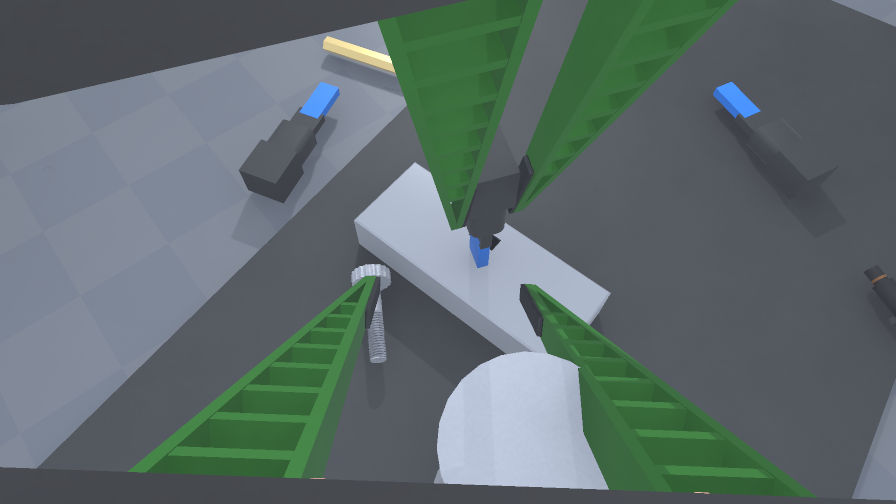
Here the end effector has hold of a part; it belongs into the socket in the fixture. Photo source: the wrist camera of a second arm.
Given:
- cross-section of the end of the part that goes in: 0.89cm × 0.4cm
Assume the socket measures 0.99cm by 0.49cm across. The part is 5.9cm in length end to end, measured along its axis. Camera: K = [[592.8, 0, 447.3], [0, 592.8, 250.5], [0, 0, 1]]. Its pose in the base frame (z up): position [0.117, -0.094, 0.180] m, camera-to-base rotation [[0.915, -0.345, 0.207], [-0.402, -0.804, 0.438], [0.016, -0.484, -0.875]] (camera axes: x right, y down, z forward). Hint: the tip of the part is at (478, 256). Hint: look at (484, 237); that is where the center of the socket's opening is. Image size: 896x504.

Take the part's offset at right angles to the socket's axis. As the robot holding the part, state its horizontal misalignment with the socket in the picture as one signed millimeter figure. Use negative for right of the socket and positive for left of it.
+1.3 mm
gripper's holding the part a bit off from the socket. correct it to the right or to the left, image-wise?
to the right
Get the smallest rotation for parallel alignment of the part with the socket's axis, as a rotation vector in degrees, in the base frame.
[0, 2, 0]
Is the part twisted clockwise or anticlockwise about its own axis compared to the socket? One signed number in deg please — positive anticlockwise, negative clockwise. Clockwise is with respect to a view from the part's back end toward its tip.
-34
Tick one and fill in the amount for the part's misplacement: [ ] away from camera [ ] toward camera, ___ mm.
Toward camera, 8.4 mm
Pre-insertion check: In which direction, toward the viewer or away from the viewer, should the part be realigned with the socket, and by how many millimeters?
Away from the viewer, 8.4 mm
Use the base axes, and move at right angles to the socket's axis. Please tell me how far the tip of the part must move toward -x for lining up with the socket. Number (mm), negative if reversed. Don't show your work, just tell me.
-5.5
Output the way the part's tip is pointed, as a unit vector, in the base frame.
[0.03, -0.01, -1.00]
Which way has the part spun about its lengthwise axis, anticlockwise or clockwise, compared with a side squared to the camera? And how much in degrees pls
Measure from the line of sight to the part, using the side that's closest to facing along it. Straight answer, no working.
22° anticlockwise
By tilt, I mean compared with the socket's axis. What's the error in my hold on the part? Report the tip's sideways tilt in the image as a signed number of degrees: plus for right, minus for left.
2°
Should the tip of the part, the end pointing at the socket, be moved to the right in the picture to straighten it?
No
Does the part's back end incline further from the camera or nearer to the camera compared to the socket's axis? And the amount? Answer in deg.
1° nearer
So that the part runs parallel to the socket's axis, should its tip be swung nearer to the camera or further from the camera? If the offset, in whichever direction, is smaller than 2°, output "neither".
neither
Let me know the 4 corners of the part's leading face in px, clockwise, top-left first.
(469, 248), (479, 245), (487, 265), (477, 268)
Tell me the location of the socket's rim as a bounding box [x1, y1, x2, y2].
[470, 225, 499, 249]
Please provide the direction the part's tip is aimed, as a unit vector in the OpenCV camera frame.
[0.01, 0.48, 0.88]
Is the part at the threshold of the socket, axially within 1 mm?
yes
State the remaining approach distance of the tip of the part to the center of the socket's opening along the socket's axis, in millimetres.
0.2 mm
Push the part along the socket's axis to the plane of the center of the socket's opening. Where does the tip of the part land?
(478, 257)
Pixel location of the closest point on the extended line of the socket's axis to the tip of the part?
(485, 237)
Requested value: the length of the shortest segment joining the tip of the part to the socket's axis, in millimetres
8.5
